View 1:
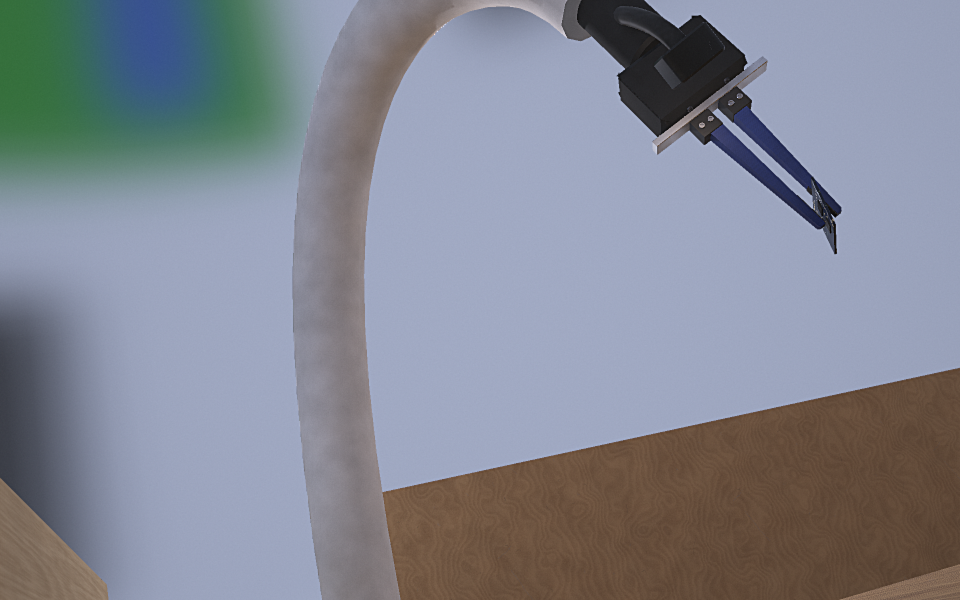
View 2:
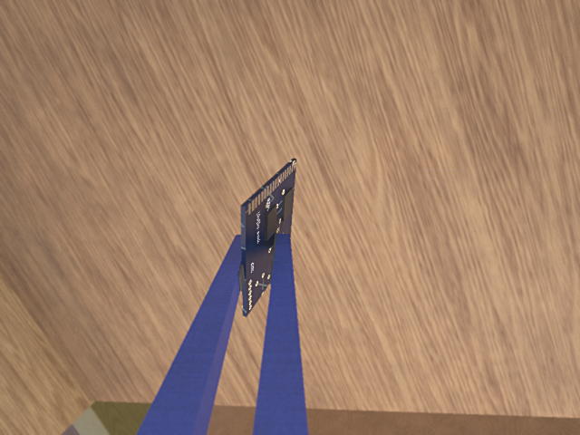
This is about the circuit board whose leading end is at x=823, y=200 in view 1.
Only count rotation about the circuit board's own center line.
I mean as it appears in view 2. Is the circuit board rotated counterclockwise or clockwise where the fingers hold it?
clockwise

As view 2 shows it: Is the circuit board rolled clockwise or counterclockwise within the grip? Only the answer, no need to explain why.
clockwise

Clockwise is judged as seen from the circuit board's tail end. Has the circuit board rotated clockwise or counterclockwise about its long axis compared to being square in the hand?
counterclockwise

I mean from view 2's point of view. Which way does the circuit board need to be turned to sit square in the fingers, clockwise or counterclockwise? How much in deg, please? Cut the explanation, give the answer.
counterclockwise, 22°
